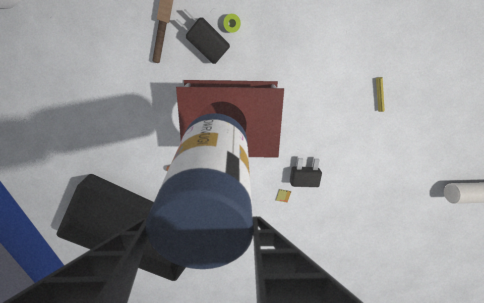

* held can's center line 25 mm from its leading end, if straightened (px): (213, 155)

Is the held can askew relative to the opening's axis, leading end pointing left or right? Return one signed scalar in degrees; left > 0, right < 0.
0

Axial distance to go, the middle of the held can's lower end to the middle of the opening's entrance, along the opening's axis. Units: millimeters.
Can't tell exactly at this size: roughly 51 to 80 mm. A closer look would settle it.
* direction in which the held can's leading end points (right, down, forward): [-0.02, -0.47, 0.88]

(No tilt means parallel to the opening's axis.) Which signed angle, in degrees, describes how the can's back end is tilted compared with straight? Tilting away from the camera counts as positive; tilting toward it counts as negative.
+4°

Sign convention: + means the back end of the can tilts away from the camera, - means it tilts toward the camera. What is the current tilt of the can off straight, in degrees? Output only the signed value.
+4

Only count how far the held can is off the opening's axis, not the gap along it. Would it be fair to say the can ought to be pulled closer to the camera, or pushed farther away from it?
pushed
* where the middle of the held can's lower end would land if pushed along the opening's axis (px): (220, 116)
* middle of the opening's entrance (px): (222, 125)
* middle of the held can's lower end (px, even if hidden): (216, 142)
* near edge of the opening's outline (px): (225, 101)
